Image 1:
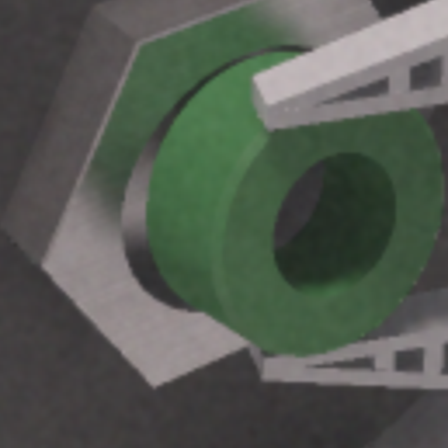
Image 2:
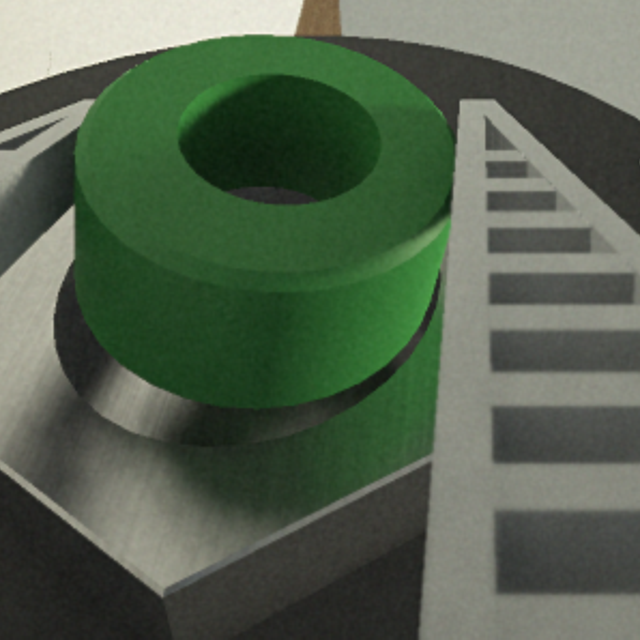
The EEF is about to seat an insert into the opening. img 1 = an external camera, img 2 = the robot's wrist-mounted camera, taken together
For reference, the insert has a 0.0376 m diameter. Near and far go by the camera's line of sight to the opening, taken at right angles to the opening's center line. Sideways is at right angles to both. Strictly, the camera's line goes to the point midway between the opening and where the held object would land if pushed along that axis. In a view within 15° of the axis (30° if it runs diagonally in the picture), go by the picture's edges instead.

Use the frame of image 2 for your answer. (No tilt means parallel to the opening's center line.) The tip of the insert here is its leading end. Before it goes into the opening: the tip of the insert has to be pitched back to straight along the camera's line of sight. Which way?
Toward the lens
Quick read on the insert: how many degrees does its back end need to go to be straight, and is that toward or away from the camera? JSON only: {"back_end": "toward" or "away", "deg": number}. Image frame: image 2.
{"back_end": "away", "deg": 3}
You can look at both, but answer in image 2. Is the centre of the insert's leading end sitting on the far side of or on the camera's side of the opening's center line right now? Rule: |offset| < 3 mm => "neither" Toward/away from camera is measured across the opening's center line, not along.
neither
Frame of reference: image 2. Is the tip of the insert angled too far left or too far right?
Too far left
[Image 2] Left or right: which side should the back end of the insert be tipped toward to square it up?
Left
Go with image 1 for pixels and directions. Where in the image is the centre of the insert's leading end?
(264, 186)
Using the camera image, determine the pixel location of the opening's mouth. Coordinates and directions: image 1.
(248, 181)
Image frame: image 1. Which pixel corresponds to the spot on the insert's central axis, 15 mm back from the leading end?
(329, 221)
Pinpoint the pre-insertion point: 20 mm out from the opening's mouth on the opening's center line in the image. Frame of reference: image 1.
(335, 252)
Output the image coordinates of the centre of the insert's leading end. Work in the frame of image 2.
(264, 250)
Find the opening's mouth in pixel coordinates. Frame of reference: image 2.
(256, 272)
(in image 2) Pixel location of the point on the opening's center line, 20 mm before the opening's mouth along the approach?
(240, 128)
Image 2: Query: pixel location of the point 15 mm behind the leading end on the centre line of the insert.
(280, 144)
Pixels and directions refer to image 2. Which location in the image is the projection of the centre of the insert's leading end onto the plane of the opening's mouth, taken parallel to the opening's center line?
(266, 273)
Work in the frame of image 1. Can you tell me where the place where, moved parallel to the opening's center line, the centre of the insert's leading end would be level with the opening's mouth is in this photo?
(249, 173)
